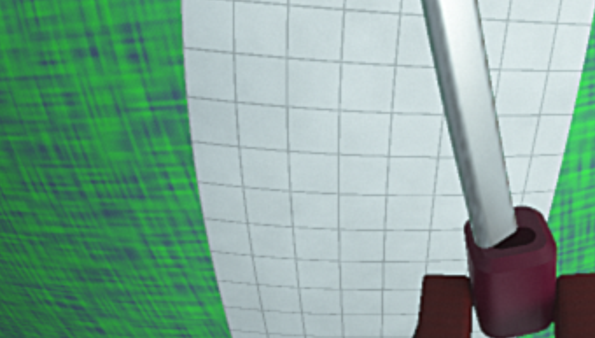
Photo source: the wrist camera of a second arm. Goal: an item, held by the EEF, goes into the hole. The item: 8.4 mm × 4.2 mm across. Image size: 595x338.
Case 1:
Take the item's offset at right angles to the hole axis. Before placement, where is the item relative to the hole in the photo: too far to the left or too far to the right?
It's too far to the left.
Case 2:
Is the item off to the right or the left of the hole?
It's off to the left.
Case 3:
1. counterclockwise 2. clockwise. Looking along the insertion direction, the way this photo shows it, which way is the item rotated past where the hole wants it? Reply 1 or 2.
1
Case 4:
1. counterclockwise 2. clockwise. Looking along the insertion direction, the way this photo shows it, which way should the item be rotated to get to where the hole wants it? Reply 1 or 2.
2
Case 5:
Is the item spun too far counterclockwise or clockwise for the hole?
Counterclockwise
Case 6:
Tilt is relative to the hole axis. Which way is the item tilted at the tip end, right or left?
Right
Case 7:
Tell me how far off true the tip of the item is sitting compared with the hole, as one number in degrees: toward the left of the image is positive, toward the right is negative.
-6°
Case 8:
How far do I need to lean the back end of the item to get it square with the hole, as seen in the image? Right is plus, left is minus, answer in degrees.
6°
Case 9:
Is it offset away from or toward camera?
Toward
